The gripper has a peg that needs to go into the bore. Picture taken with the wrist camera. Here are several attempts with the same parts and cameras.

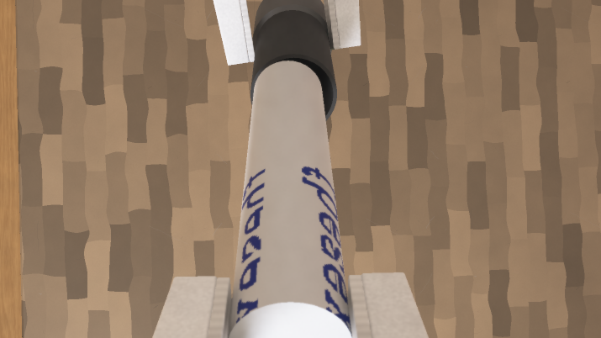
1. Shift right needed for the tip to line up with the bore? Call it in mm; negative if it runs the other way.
+1.8

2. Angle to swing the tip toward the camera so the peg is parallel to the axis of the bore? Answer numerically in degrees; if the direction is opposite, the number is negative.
0.0

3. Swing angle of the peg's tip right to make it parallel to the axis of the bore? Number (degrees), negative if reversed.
0.0

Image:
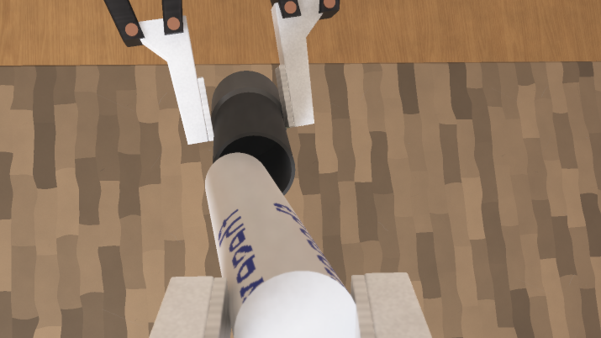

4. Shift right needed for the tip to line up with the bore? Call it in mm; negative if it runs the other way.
+5.8

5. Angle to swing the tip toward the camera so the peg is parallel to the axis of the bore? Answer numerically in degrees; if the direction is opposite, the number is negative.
+10.8

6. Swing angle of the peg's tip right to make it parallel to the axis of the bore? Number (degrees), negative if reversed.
+5.2

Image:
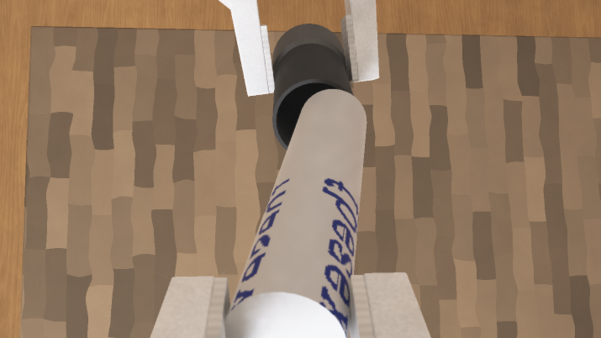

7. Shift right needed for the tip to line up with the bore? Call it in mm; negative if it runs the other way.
-5.6

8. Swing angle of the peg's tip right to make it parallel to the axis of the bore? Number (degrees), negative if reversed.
-8.1

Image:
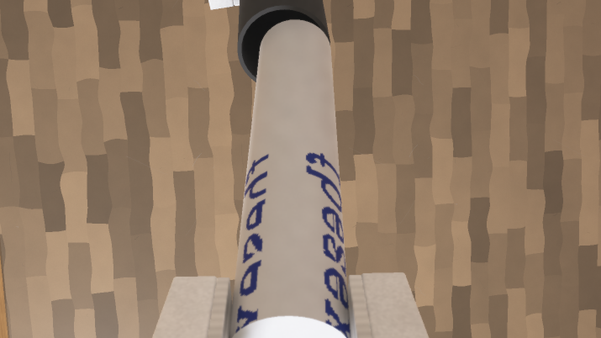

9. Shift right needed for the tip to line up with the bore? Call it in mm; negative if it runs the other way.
-3.2

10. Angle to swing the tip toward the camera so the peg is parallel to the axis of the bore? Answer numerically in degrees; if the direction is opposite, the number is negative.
+0.6

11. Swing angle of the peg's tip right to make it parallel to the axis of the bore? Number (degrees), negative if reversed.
-3.2

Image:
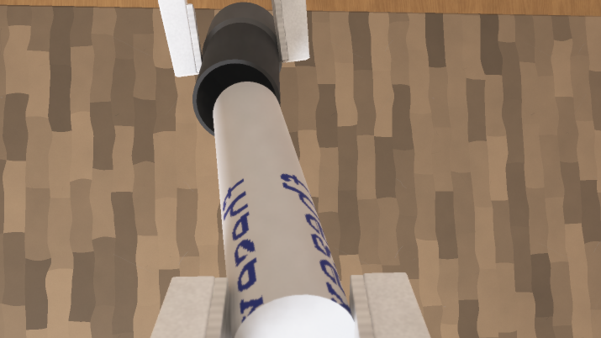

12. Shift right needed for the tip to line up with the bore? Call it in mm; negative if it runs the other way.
-3.6

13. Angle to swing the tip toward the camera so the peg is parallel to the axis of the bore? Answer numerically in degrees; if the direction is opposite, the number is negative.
+1.1

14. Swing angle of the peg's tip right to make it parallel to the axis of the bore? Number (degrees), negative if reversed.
+6.2

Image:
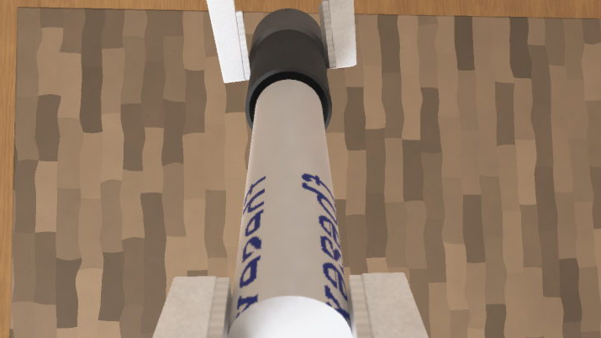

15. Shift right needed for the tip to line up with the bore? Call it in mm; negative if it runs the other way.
0.0

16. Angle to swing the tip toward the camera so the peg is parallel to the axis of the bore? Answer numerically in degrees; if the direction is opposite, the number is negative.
0.0

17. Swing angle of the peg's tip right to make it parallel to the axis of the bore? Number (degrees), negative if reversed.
0.0

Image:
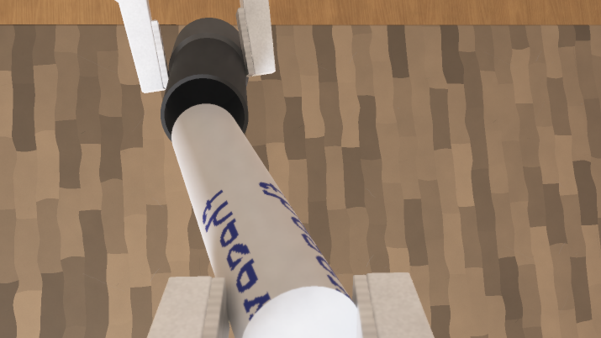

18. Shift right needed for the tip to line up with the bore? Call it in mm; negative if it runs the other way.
-0.8

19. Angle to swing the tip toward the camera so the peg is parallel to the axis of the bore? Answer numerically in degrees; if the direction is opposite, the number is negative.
+4.5

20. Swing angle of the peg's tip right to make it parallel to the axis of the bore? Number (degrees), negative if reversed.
+10.4
